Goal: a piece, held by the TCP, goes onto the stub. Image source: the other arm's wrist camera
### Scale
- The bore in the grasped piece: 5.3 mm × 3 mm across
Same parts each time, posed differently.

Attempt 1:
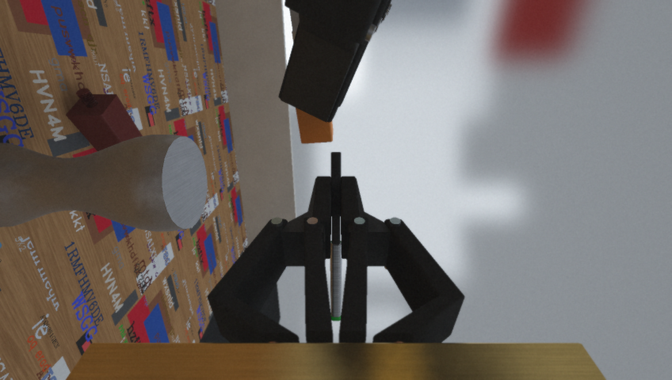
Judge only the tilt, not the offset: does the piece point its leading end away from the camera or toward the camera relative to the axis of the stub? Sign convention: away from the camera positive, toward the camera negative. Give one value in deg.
3

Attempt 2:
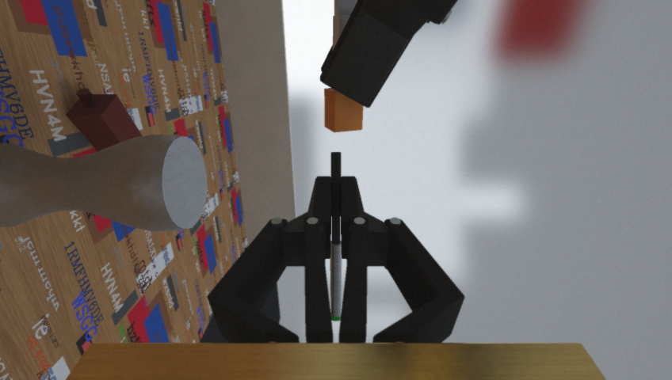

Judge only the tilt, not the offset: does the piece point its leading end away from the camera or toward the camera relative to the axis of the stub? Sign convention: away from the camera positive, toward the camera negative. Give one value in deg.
-8

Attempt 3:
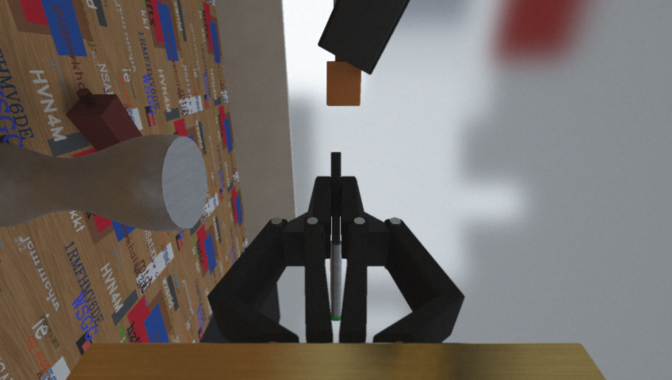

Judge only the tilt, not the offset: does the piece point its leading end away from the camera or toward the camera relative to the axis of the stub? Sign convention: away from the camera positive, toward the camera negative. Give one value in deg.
-9

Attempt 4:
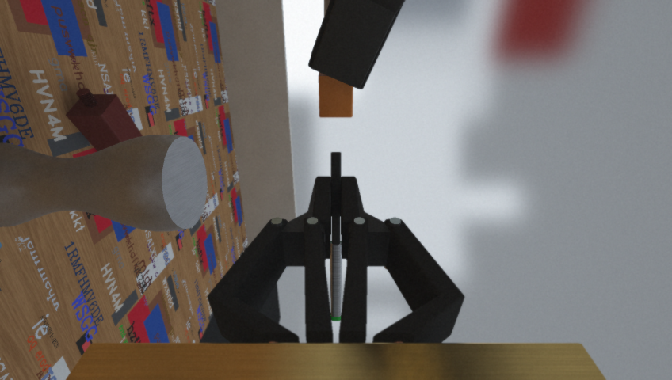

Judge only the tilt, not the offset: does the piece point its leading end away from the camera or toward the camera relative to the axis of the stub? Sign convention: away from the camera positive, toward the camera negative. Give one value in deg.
0

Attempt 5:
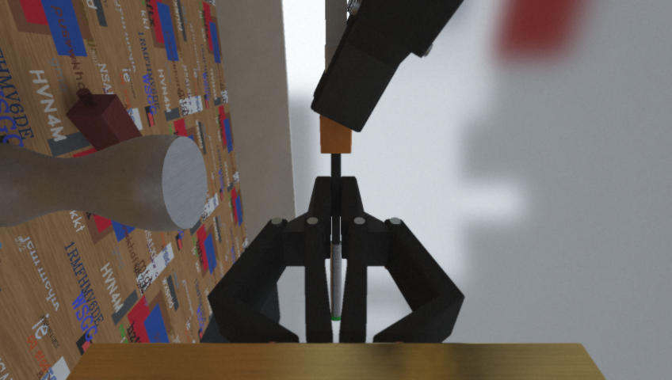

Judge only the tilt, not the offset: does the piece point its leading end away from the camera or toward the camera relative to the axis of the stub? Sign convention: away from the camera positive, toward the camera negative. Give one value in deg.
0

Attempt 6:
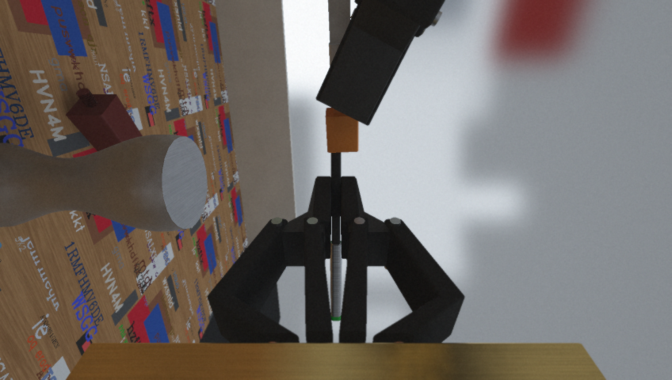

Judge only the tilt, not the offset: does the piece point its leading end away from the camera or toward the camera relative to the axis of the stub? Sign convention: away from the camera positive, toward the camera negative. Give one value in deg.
1

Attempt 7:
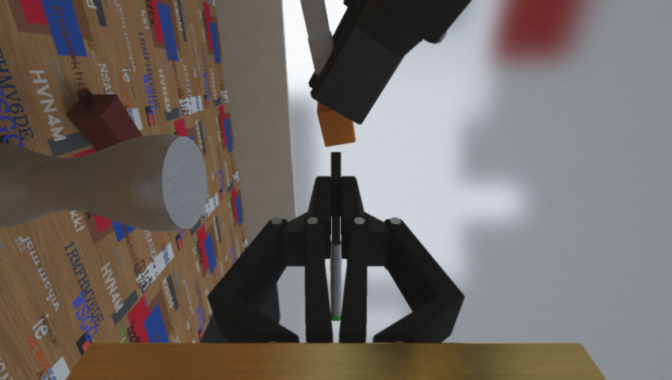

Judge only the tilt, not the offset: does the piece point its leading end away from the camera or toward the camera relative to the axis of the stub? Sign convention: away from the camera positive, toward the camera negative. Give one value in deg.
8

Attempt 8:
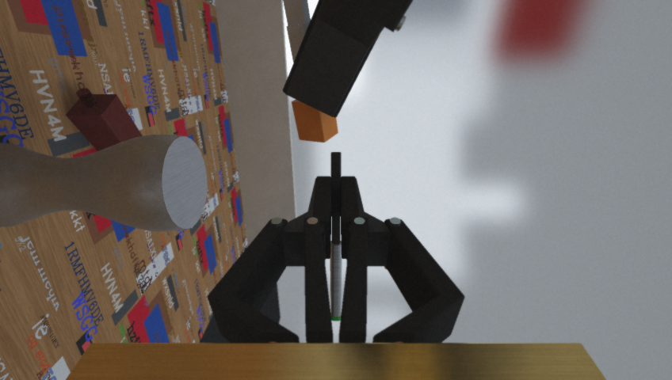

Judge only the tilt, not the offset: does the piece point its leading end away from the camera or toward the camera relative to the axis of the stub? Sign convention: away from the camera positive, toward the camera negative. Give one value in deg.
-2
